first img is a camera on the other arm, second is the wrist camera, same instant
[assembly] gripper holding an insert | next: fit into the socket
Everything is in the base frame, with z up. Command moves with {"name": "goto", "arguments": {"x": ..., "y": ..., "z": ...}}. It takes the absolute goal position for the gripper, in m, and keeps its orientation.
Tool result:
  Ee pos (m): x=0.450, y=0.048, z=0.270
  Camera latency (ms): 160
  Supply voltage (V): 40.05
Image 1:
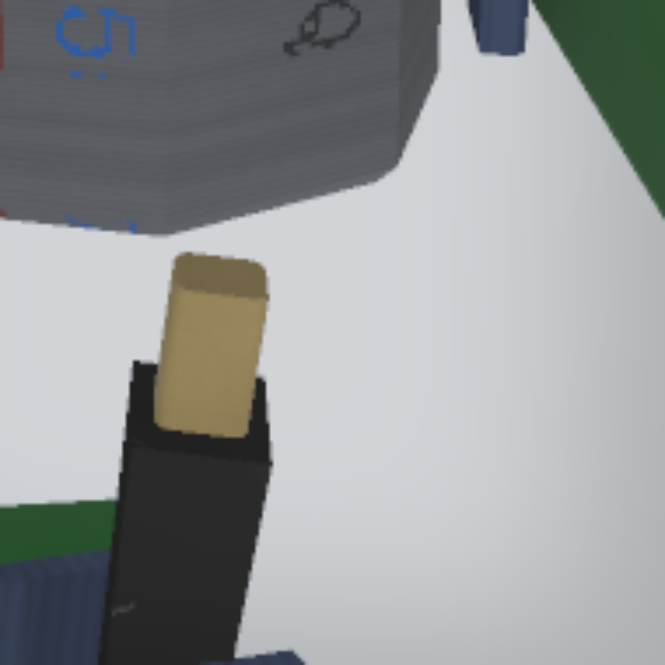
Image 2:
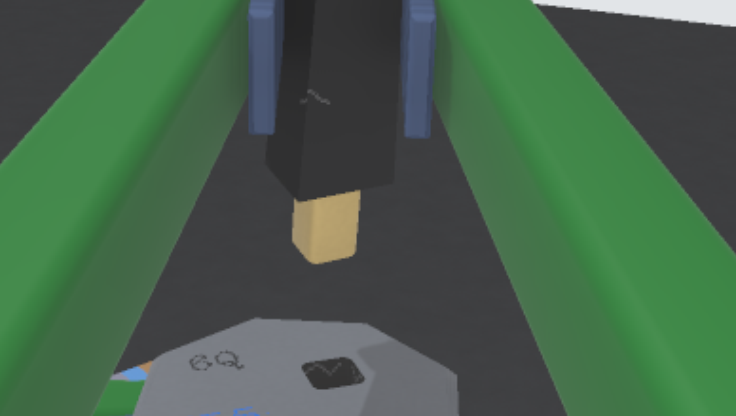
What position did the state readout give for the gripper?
x=0.450, y=0.048, z=0.270
